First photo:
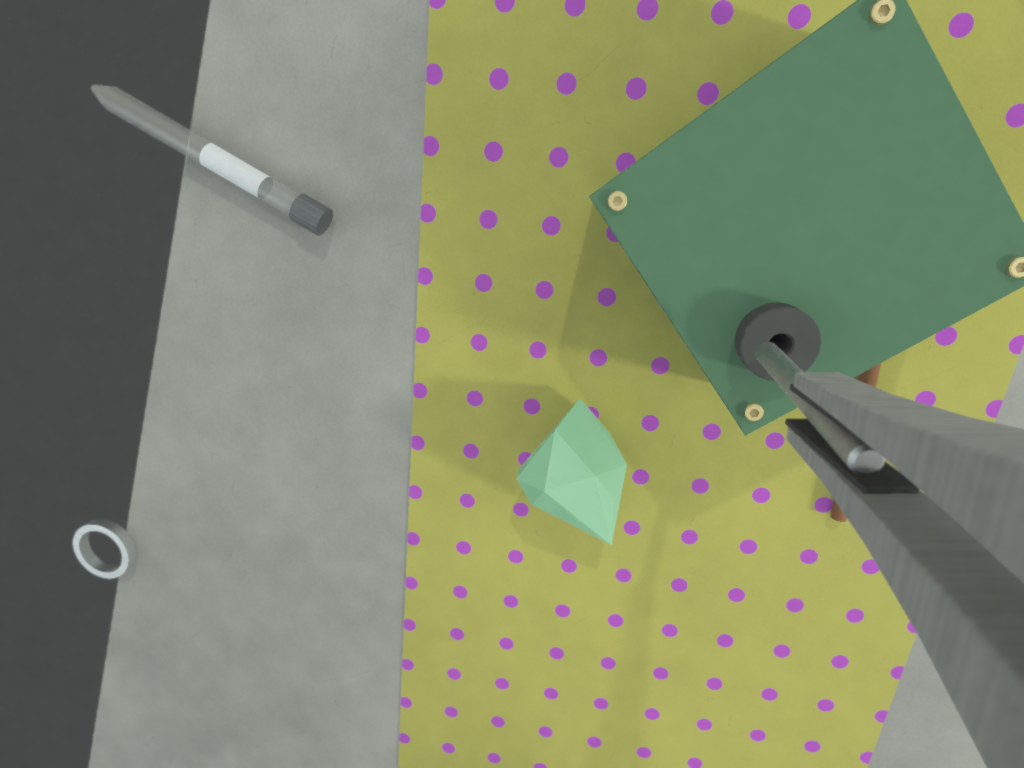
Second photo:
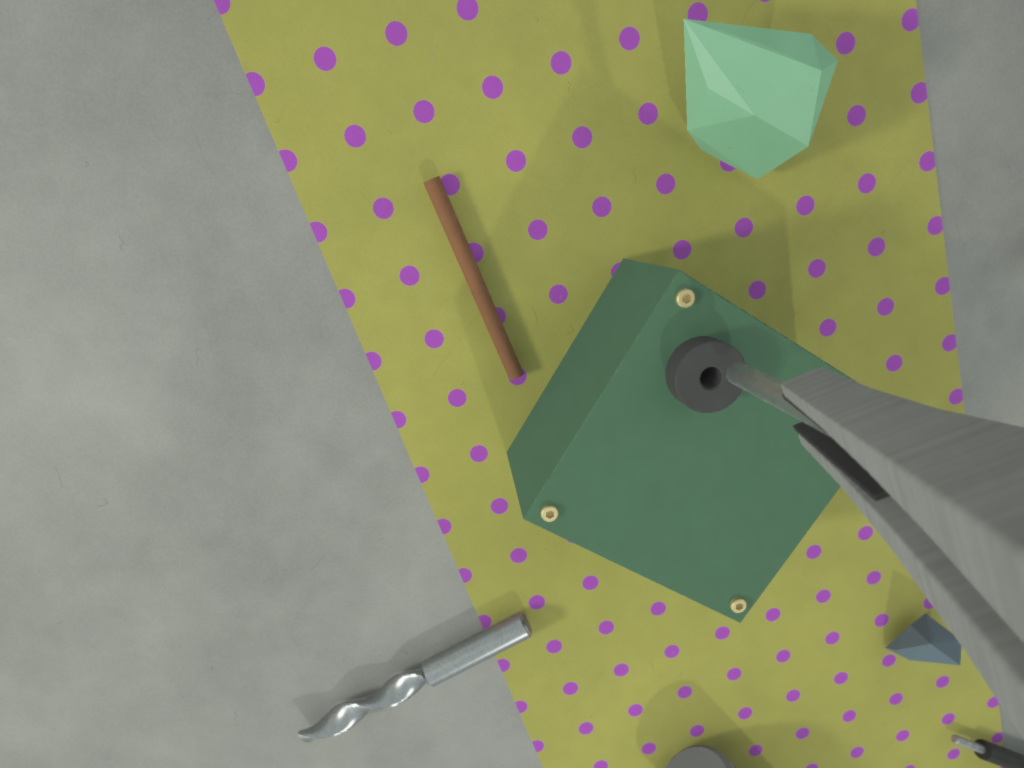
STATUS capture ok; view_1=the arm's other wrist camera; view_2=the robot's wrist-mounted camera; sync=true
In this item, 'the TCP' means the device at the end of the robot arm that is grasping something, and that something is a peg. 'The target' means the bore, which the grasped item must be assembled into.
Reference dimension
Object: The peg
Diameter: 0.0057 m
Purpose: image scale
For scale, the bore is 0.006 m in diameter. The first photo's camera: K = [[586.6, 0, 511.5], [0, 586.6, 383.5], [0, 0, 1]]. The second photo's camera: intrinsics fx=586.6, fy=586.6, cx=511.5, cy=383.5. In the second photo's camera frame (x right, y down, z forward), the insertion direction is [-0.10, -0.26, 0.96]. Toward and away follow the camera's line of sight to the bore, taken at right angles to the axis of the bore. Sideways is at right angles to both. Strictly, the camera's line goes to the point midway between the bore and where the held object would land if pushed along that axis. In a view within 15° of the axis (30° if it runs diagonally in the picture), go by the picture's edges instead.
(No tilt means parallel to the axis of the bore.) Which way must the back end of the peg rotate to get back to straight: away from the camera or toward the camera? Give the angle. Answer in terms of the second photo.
Away from the camera, 4°

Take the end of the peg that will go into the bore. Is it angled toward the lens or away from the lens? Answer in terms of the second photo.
Away from the lens

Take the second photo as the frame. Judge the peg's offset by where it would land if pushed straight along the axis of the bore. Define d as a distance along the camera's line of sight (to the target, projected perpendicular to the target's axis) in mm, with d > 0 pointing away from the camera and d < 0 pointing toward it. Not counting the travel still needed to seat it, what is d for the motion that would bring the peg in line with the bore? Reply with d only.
-2.2

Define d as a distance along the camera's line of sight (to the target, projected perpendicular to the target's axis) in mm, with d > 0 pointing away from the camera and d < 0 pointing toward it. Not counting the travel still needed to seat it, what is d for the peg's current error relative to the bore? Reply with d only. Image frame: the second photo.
2.2

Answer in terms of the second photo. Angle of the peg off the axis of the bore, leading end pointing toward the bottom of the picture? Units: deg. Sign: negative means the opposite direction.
0

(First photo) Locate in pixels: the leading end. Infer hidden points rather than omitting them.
(765, 351)

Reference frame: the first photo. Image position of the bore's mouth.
(780, 345)

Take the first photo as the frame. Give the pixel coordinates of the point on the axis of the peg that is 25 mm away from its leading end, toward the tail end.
(797, 386)

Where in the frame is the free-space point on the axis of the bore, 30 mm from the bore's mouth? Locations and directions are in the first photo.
(819, 377)

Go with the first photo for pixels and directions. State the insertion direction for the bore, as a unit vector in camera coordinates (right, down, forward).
[0.16, -0.29, 0.94]

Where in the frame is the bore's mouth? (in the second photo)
(711, 378)

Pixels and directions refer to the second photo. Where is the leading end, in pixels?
(735, 372)

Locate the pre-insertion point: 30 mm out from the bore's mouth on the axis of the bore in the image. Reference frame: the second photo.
(771, 413)

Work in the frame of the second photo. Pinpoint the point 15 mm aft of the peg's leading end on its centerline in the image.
(762, 385)

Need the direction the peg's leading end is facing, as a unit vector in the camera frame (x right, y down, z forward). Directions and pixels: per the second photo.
[-0.05, -0.23, 0.97]

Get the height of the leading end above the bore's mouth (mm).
4.8

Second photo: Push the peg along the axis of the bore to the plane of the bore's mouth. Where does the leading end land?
(726, 368)

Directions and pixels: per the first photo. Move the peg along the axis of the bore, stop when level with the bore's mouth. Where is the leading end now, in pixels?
(761, 347)

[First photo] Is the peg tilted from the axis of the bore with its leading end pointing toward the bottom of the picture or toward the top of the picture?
Up

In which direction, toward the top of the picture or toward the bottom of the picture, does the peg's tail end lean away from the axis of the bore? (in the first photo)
Down
